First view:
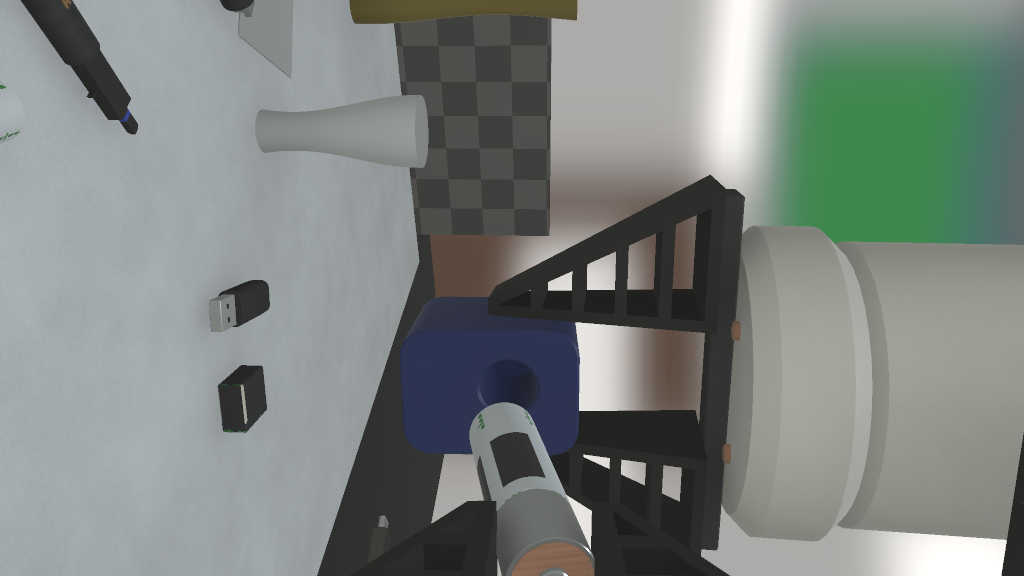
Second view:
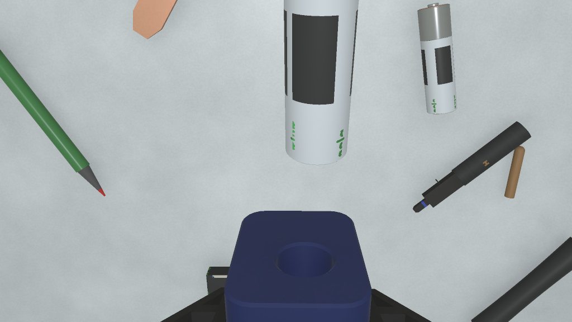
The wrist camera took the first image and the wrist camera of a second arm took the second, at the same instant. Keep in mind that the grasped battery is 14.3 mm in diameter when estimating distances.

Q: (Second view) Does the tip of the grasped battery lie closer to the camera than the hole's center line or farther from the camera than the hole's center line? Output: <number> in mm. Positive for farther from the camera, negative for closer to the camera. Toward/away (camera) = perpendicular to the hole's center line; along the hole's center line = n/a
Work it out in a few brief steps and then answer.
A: The second view: leading end at (316, 150), hole at (304, 258)
The first view: leading end at (502, 432), hole at (508, 388)
Let g be the gap along the axis, d the offset away from the second view's camera, and s the offset to the right in the second view
s ≈ 2.4 mm
In the second view it looks 24.8 mm out along the axis: 0.84 g + 0.55 d - 0.01 s = 24.8
In the first view it looks -0.2 mm across the axis (right is positive): -1.0 d - 0.09 s = -0.2
Solving: g = 29.6 mm, d = 0.0 mm
Final answer: 0.0
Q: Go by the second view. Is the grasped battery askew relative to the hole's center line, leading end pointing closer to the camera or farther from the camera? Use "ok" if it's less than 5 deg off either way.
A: Farther
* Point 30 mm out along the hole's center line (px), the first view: (501, 443)
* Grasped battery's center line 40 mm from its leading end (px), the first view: (538, 541)
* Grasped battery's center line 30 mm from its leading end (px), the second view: (320, 17)
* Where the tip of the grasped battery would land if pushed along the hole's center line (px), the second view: (314, 258)
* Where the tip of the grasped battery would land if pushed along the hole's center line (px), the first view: (508, 379)
